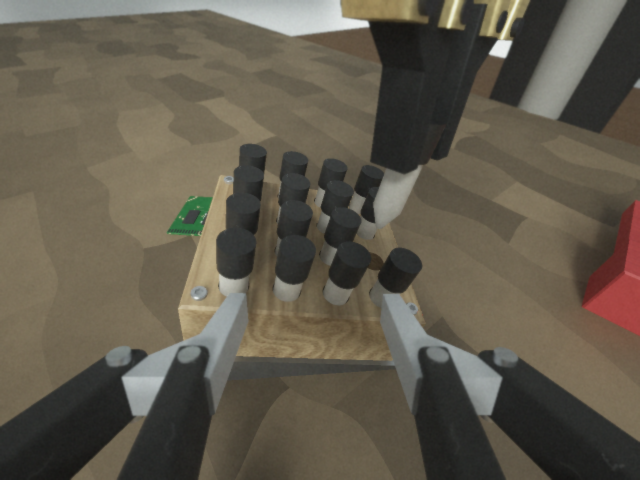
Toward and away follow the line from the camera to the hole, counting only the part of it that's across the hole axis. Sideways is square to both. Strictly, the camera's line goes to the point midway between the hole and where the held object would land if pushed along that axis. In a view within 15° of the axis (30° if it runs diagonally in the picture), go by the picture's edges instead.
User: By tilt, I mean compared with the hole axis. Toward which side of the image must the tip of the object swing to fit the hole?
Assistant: Left
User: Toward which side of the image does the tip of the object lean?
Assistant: Right
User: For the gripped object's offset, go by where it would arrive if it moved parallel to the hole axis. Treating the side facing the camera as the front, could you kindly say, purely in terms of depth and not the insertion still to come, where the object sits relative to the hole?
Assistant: In front of it
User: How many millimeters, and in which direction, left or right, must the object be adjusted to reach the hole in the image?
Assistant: 4.0 mm, right
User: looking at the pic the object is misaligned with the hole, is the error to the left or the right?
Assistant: to the left
